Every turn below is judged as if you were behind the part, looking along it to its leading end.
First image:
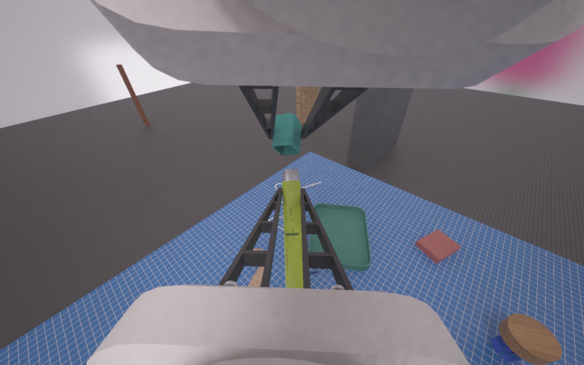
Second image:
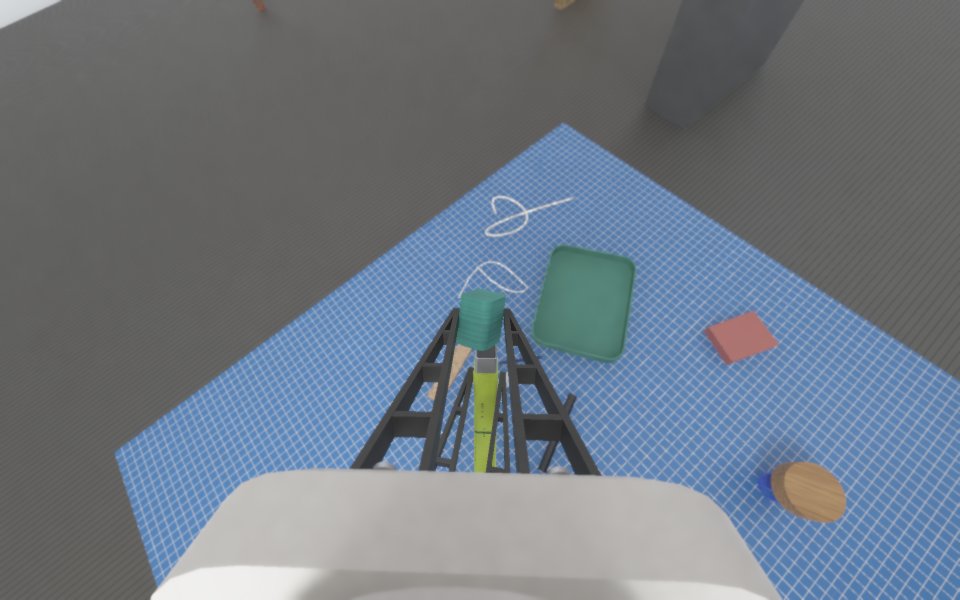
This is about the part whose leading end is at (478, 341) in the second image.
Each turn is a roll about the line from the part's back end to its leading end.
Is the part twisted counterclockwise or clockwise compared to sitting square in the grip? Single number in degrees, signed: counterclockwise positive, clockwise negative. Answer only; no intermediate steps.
-27
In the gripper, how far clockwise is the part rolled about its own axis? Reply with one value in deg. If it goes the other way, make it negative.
27
